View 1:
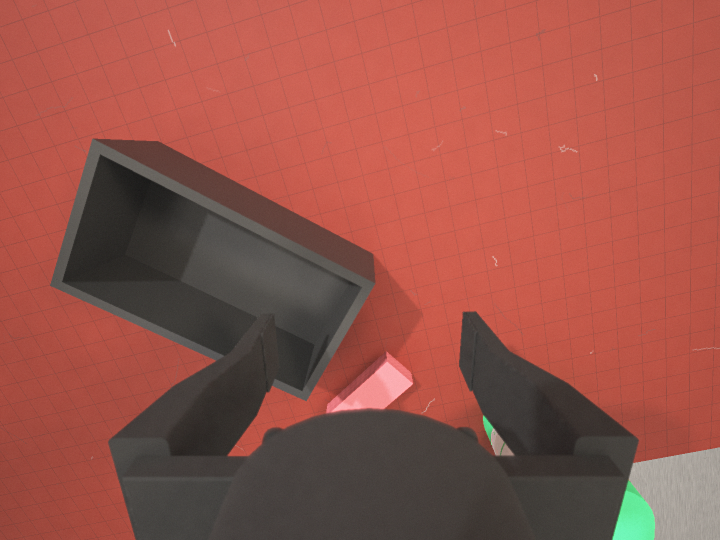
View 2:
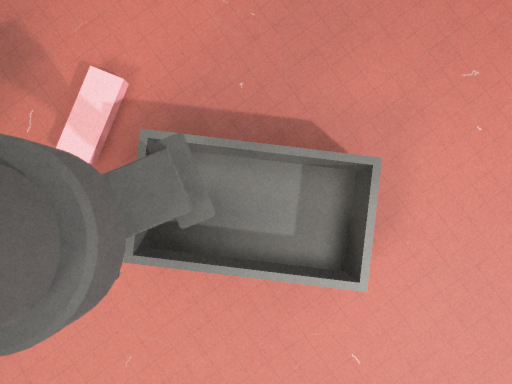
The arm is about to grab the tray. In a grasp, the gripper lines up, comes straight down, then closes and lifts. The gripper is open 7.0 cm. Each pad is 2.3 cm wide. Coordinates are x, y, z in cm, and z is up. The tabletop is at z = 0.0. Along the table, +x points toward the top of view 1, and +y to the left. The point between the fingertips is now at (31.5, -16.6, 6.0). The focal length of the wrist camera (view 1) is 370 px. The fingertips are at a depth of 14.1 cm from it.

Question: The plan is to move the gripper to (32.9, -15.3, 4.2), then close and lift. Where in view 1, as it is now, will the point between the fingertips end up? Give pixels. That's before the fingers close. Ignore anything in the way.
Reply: (336, 288)

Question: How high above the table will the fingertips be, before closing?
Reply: 4.2 cm

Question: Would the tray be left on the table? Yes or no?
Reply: No
